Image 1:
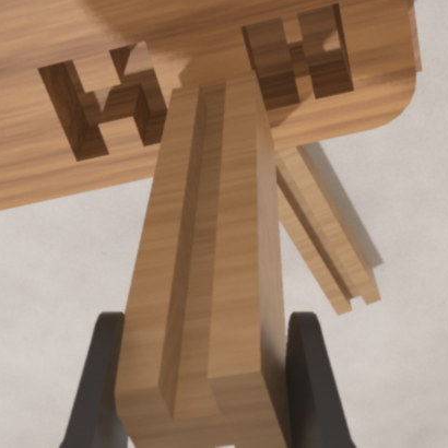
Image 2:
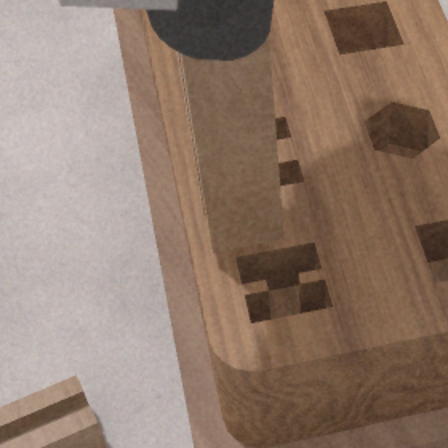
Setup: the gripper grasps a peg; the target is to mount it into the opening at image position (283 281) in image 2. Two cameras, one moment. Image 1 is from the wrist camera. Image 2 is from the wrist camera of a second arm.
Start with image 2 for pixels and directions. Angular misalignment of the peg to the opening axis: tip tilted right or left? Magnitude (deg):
Right, 0.5°
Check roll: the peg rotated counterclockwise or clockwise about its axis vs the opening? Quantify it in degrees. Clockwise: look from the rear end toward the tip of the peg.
Counterclockwise, 0.4°
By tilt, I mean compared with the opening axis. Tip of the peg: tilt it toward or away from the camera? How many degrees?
Away, 1.8°
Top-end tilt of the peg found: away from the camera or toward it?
The top end is tilted 1.8° away from the camera.
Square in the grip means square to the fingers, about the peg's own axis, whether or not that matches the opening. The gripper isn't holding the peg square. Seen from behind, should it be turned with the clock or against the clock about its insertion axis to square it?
It should be turned with the clock.
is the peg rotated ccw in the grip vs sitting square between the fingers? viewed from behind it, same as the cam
yes
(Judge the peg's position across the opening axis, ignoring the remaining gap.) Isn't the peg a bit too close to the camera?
No
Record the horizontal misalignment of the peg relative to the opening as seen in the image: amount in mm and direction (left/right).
7.9 mm left
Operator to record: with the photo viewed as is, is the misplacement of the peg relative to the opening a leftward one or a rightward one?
Leftward
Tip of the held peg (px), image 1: (224, 116)
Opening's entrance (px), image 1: (298, 59)
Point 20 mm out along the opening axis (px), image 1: (310, 108)
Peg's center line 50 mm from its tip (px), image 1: (212, 303)
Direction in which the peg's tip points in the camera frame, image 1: [0.05, -0.52, 0.85]
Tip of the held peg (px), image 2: (241, 218)
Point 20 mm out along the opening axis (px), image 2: (280, 225)
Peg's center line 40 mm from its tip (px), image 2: (225, 85)
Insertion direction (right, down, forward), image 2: [-0.04, 0.59, 0.81]
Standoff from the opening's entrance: 4.3 mm
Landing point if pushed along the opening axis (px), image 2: (243, 230)
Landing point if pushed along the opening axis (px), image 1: (224, 106)
